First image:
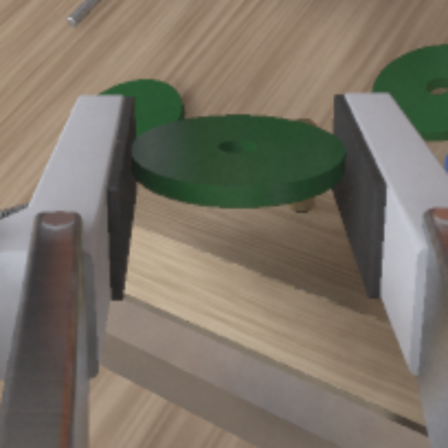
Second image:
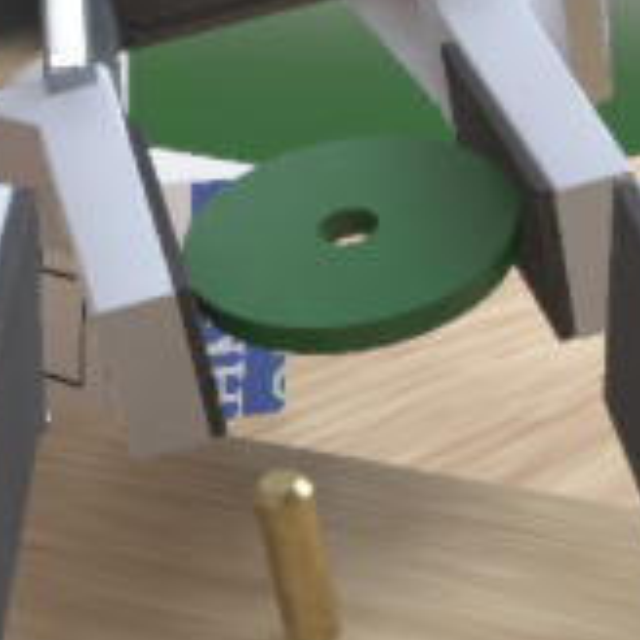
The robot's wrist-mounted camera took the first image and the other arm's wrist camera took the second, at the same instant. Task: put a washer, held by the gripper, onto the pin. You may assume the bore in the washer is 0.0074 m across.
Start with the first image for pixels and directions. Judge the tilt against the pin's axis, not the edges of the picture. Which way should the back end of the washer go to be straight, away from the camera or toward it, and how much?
Toward the camera, 2 degrees.
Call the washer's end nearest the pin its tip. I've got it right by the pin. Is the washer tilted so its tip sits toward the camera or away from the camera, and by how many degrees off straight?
Tip toward the camera, 2°
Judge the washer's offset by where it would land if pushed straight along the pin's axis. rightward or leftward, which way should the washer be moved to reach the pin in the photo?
rightward
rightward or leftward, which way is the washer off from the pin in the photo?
leftward
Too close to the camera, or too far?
Too close.
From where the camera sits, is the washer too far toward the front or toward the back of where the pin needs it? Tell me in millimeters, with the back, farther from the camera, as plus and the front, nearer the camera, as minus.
-36 mm
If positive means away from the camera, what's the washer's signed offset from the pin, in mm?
-36 mm
